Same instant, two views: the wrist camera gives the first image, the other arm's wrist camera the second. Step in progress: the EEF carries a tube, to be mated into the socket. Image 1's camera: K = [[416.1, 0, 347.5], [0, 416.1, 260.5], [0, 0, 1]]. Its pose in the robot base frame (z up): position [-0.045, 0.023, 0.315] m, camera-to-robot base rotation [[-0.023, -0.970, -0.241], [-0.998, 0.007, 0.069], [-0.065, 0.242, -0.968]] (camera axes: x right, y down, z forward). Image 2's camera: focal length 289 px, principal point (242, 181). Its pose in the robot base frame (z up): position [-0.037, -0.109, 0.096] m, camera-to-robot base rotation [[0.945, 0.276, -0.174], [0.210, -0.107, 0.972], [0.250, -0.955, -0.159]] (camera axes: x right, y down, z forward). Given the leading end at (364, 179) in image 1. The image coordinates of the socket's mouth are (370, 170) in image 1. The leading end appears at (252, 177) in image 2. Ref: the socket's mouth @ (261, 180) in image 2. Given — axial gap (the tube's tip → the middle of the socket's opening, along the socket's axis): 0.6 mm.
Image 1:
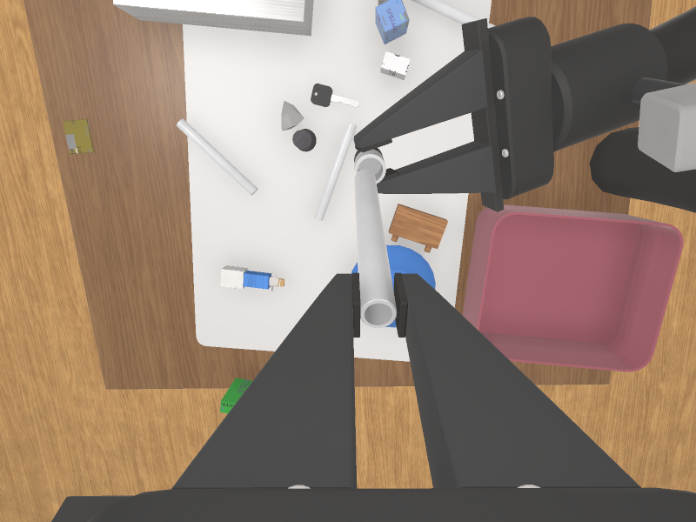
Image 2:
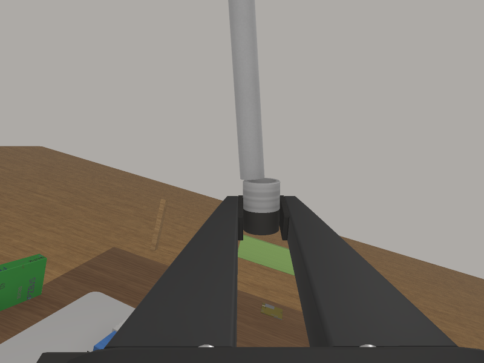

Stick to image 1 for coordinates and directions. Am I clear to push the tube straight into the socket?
No. Tilt the tube's tail end 4 deg toward the viewer, pivoting on its leading end. Move the tube 3.8 mm to the right and 4.5 mm toward the viewer. Then slide it straight in.
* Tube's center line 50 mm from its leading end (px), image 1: (368, 218)
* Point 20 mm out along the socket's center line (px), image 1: (372, 181)
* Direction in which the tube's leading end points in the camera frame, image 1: [0.00, -0.53, 0.85]
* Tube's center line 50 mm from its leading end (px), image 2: (245, 70)
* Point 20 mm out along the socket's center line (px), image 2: (262, 137)
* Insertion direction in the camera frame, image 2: [0.00, 0.99, 0.17]
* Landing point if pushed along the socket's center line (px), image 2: (252, 179)
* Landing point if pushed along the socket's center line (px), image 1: (364, 179)
